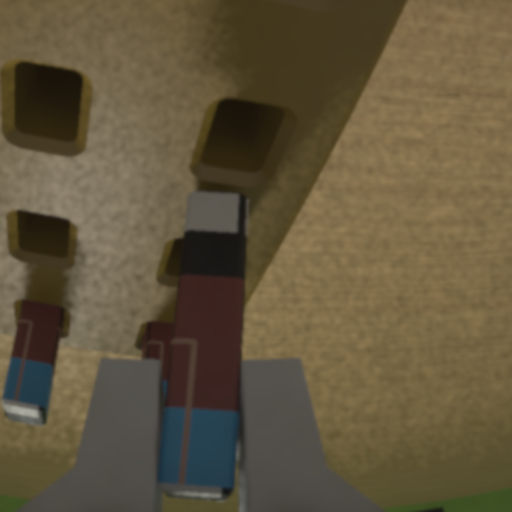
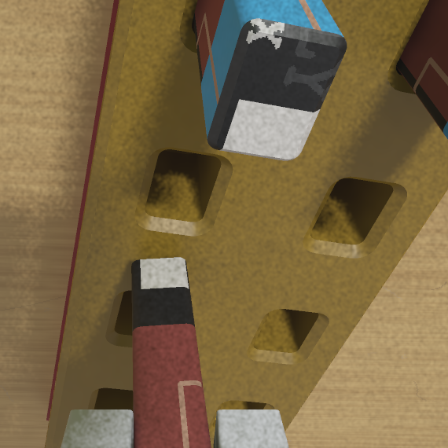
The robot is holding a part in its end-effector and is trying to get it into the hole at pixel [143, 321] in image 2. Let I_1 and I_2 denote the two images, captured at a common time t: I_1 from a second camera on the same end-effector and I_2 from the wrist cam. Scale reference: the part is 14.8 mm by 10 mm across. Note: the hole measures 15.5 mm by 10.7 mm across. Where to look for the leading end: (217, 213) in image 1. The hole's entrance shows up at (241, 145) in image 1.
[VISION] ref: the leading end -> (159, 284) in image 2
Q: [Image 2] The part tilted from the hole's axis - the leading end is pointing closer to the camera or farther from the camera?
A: Farther
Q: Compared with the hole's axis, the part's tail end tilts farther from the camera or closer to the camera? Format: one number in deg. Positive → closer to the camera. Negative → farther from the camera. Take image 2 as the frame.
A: 6
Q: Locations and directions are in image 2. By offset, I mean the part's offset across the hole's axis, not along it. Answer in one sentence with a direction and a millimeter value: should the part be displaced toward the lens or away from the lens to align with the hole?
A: It should be displaced 15 mm away from the lens.
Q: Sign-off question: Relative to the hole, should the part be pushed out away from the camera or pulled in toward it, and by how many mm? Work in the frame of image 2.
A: Out away from the camera, 15 mm
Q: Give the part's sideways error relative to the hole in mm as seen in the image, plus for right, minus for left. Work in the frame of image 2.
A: +3 mm
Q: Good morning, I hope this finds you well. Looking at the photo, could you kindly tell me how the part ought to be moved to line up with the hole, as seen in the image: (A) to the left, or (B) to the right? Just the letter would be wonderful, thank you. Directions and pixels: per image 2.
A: A
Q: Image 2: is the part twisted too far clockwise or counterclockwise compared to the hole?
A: counterclockwise
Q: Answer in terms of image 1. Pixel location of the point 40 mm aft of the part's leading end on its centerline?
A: (199, 445)
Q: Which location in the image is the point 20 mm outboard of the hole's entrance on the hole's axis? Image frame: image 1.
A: (245, 251)
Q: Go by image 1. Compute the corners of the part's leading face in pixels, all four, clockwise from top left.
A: (193, 190), (243, 193), (239, 233), (194, 230)
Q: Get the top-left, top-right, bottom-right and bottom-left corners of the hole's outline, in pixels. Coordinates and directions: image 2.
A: (124, 295), (177, 301), (161, 346), (112, 340)
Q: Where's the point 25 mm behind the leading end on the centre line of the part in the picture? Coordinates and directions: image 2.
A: (168, 407)
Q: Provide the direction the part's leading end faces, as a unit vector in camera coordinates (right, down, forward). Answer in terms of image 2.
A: [-0.08, -0.51, 0.86]
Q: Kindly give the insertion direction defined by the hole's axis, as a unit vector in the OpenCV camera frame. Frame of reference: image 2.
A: [-0.02, -0.59, 0.81]
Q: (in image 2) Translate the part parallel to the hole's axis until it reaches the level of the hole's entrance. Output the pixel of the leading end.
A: (159, 275)
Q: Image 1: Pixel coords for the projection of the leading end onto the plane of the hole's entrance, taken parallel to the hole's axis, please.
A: (217, 203)
